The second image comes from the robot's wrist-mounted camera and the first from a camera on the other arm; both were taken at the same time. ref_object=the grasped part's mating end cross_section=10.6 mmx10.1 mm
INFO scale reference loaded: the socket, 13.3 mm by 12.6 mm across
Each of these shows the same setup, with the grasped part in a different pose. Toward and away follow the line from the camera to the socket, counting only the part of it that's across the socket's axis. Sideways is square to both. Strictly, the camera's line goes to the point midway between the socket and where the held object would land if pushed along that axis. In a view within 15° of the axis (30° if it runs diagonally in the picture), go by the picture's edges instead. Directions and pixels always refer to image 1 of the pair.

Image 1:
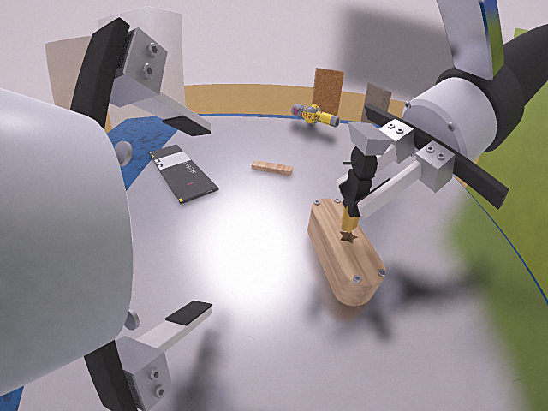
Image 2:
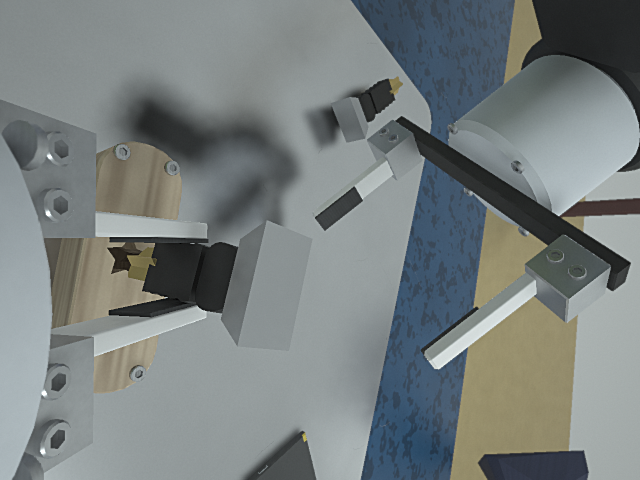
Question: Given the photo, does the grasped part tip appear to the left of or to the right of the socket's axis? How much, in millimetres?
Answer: Left, 2.2 mm
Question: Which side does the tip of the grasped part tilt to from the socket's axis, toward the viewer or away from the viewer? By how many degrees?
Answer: Toward, 1 degree
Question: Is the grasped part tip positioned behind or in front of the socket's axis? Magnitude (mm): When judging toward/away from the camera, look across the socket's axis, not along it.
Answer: Behind, 0.4 mm
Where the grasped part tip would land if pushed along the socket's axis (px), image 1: (345, 234)
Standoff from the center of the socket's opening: 5.1 mm

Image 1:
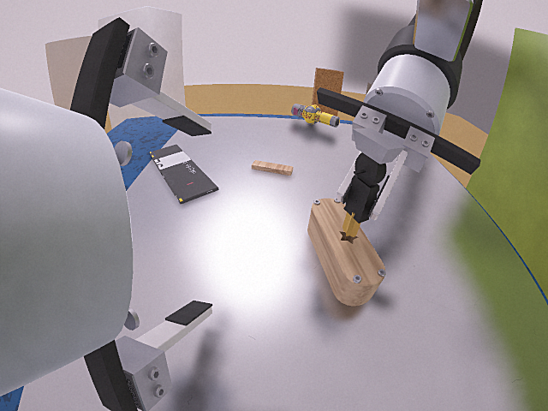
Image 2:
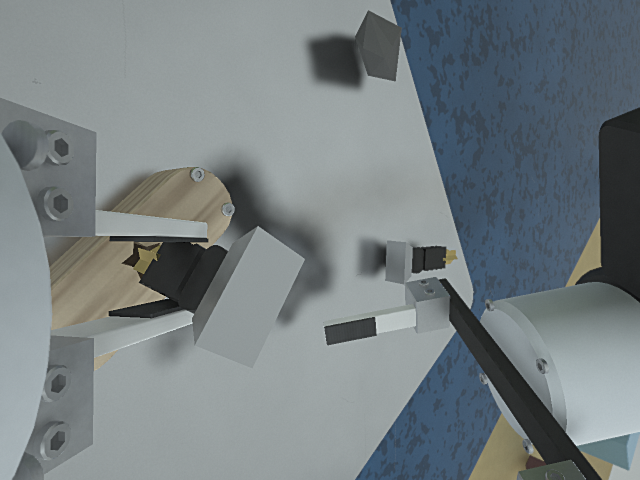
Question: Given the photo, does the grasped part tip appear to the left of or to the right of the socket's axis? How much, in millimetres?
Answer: 0.0 mm
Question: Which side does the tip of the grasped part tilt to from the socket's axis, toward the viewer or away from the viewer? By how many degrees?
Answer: Toward, 1 degree
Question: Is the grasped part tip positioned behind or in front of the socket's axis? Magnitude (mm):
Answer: 0.0 mm
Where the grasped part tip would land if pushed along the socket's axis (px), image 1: (348, 236)
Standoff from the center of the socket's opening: 2.9 mm

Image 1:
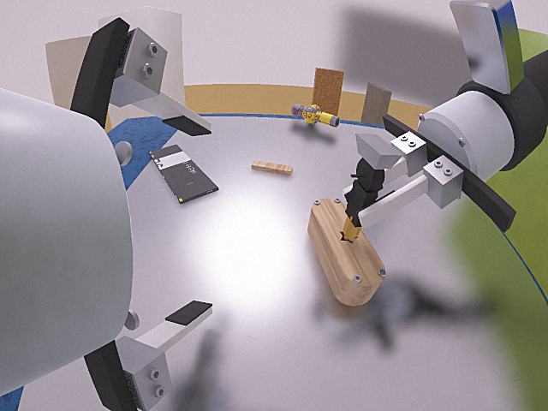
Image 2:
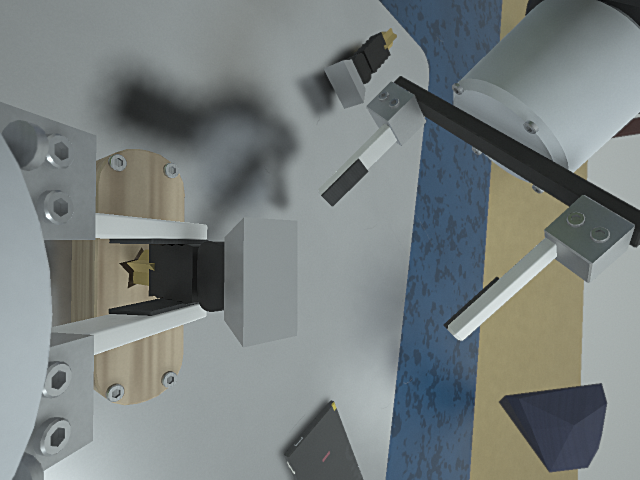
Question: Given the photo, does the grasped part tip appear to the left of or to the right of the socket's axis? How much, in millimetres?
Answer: Right, 0.6 mm
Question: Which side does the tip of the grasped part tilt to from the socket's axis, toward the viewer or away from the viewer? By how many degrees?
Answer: 0 degrees
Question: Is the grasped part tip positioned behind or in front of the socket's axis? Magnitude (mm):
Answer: In front, 0.4 mm
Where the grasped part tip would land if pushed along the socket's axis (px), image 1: (349, 237)
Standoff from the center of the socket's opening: 0.2 mm
